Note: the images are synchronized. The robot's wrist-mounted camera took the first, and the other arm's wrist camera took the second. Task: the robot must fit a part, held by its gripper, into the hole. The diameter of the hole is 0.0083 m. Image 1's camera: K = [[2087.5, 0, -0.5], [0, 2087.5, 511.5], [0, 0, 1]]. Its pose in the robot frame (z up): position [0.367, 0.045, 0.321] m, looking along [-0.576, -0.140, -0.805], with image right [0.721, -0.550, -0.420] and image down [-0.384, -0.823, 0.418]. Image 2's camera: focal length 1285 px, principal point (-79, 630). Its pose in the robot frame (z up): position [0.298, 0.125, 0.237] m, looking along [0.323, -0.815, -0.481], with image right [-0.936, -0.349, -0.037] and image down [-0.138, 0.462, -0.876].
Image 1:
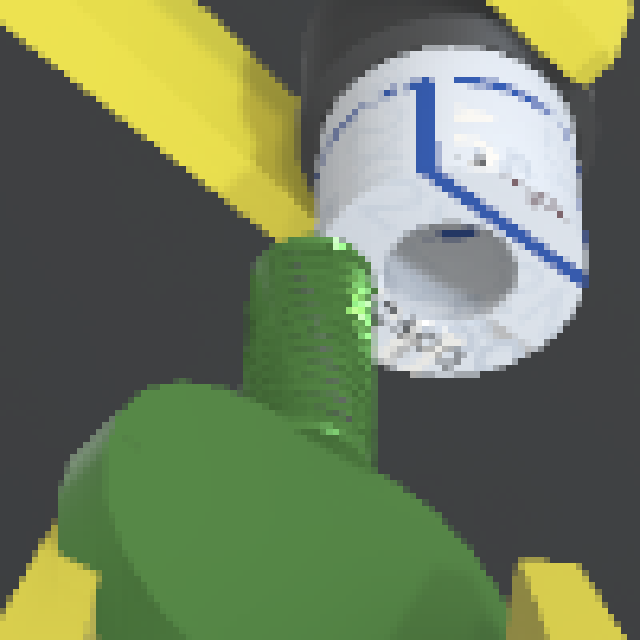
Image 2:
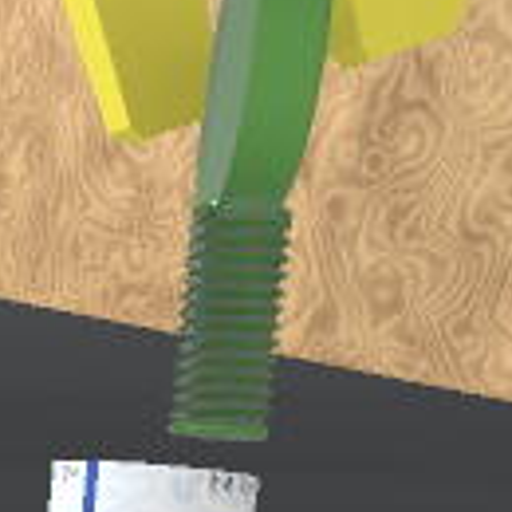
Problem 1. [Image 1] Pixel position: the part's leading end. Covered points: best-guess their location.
(312, 280)

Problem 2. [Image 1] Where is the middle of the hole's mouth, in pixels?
(448, 276)

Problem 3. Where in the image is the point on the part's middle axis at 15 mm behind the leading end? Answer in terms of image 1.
(304, 446)

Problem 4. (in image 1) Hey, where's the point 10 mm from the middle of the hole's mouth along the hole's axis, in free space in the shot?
(450, 382)

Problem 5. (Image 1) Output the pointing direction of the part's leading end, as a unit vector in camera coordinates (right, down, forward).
[0.13, -0.72, 0.69]

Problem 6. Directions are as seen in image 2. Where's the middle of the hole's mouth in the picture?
(154, 470)

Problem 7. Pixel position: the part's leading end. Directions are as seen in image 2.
(217, 435)

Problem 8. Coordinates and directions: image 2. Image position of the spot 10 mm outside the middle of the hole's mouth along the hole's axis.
(167, 350)

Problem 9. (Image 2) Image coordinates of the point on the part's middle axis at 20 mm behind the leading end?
(246, 174)

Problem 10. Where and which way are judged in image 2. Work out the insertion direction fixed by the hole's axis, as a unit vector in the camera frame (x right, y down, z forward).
[-0.09, 0.99, 0.09]

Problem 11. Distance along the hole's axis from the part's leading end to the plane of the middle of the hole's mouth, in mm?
3 mm

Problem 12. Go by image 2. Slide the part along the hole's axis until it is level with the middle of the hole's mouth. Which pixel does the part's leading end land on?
(213, 470)

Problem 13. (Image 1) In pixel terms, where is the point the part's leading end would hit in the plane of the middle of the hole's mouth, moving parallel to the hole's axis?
(313, 254)

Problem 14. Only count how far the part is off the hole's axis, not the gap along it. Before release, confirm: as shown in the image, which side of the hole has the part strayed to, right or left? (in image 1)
Left

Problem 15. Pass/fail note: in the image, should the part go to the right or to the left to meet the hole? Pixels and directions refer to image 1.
To the right

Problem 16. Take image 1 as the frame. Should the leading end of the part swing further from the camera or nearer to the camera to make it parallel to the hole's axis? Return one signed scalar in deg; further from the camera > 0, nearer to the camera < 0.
0.0

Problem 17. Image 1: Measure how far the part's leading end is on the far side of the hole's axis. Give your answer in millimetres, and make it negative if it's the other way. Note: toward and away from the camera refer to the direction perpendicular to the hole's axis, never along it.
-2
